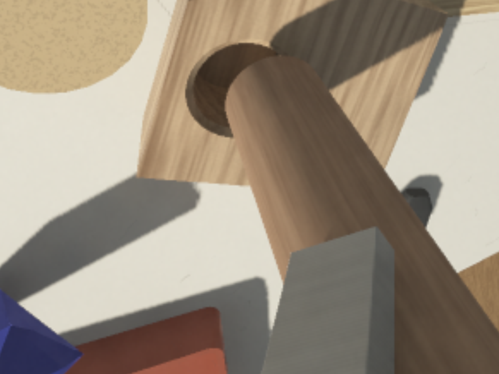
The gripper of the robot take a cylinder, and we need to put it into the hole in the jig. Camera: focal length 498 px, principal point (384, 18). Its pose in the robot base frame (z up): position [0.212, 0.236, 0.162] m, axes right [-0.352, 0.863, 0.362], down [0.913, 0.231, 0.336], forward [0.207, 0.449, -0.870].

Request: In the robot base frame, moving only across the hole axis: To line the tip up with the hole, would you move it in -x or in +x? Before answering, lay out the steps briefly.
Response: Move right ≈ -6.8 mm, along [-0.53, 0.85, 0.00]
Move away from the camera ≈ -0.1 mm, along [0.85, 0.53, 0.00]
x: -6.8 × -0.53 + -0.1 × 0.85 = 3.5 mm
Answer: +x
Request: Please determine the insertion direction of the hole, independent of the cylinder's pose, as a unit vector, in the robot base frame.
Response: [0.00, 0.00, -1.00]
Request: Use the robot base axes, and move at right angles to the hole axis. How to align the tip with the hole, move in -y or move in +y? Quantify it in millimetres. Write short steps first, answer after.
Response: Move right ≈ -6.8 mm, along [-0.53, 0.85, 0.00]
Move away from the camera ≈ -0.1 mm, along [0.85, 0.53, 0.00]
y: -6.8 × 0.85 + -0.1 × 0.53 = -5.8 mm
Answer: -y, 5.8 mm
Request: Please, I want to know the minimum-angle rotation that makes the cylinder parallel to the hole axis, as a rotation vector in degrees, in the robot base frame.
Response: [5, -1, 0]
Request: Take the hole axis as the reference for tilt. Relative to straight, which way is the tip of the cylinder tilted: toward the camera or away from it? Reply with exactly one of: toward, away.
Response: toward
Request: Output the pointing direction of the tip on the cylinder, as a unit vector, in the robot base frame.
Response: [-0.02, -0.10, -1.00]
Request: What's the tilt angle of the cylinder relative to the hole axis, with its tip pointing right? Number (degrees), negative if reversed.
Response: -4
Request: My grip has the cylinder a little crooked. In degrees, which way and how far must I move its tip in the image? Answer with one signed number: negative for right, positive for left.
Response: -4°
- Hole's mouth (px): (244, 89)
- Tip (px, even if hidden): (273, 96)
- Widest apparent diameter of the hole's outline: 100 px
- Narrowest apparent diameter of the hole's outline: 84 px
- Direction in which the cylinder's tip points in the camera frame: [-0.44, -0.37, 0.82]
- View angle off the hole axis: 28 deg
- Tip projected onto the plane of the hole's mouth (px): (268, 82)
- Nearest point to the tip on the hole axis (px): (248, 104)
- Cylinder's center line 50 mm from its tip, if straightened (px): (320, 225)
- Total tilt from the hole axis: 6 deg
